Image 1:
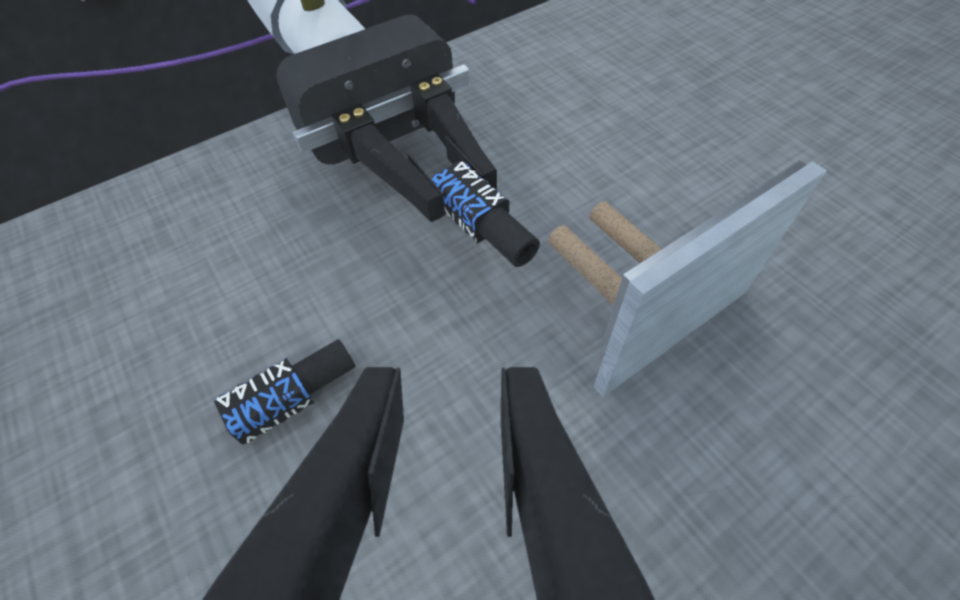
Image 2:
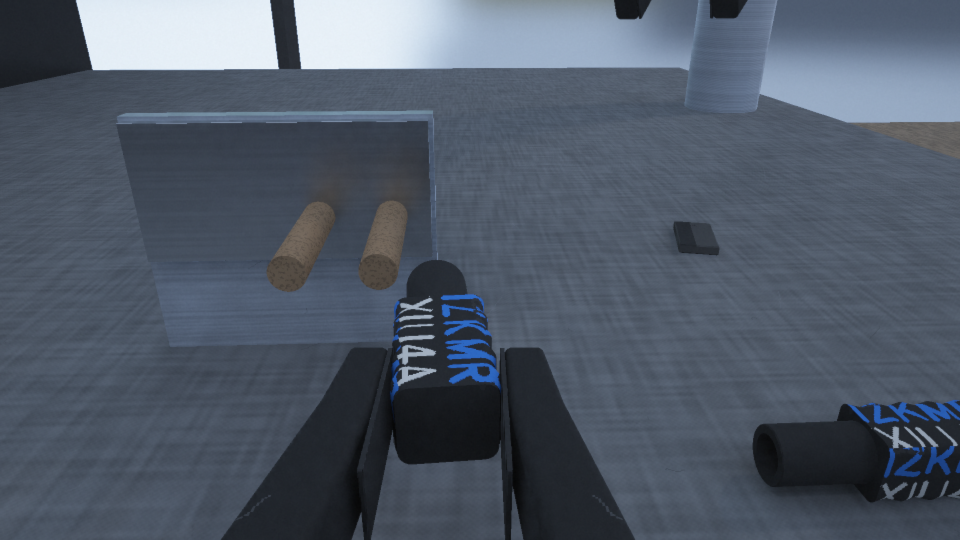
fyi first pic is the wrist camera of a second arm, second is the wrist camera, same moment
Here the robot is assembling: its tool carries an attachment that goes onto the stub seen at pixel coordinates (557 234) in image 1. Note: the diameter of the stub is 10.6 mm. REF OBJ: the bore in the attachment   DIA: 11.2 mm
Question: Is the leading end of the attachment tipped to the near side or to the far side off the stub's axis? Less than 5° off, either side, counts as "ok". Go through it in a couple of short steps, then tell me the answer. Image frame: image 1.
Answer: Leading end at [526, 253]
50 mm back along its center line: [459, 192]
If it were straight, that would be at [463, 189]
The difference has a component of 1.6 px to the near side
At about 1.26 px/mm, that's 1.6 / 1.26 = 1.3 mm
Its back end leans asin(1.3 / 50) = 1° that way, so its leading end points to the far side
Answer: ok

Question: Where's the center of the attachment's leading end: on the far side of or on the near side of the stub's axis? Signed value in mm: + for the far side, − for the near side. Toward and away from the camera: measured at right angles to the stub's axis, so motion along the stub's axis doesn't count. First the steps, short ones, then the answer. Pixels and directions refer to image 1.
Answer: Image 1: leading end at [526, 253], stub at [557, 234]
Image 2: leading end at [436, 286], stub at [378, 272]
Let g be the gap along the axis, d the offset away from image 1's camera, and s the offset downward in image 1
s ≈ 15.4 mm
In image 1 it looks 4.1 mm out along the axis: 0.89 g - 0.46 d + 0.02 s = 4.1
In image 2 it looks 0.1 mm out along the axis: 0.42 g + 0.88 d + 0.22 s = 0.1
Solving: g = 1.9 mm, d = -4.6 mm
Answer: -4.6

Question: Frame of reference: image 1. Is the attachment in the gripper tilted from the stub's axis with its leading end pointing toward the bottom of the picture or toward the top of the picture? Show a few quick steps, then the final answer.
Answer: Leading end at [526, 253]
50 mm back along its center line: [459, 192]
If it were straight, that would be at [463, 189]
The difference has a component of 4.6 px toward the bottom of the picture
At about 2.05 px/mm, that's 4.6 / 2.05 = 2.2 mm
Its back end leans asin(2.2 / 50) = 3° that way, so its leading end points toward the top of the picture
Answer: Up

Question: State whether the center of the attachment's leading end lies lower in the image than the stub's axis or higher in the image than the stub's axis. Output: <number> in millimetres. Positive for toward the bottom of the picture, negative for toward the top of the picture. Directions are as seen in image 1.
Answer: 15.4
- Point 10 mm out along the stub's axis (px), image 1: [543, 221]
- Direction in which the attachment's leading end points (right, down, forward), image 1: [0.62, 0.64, -0.45]
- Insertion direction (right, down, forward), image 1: [0.58, 0.67, -0.47]
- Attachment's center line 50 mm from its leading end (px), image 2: [445, 394]
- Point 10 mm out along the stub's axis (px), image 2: [374, 288]
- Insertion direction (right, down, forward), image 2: [-0.05, -0.40, 0.91]
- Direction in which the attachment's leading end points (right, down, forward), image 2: [-0.10, -0.40, 0.91]
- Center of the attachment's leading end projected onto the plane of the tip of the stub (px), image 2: [436, 283]
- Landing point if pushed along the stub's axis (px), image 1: [529, 256]
